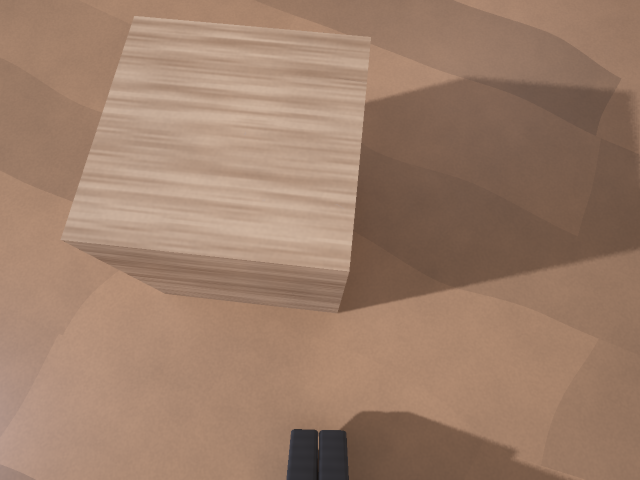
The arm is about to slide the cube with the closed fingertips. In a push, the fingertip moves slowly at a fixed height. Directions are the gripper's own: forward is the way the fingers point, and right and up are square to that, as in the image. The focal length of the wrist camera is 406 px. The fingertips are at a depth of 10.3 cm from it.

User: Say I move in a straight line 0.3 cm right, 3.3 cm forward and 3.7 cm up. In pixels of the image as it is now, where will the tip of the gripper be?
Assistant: [331, 263]

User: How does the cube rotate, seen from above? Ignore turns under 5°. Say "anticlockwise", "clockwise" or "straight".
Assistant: anticlockwise
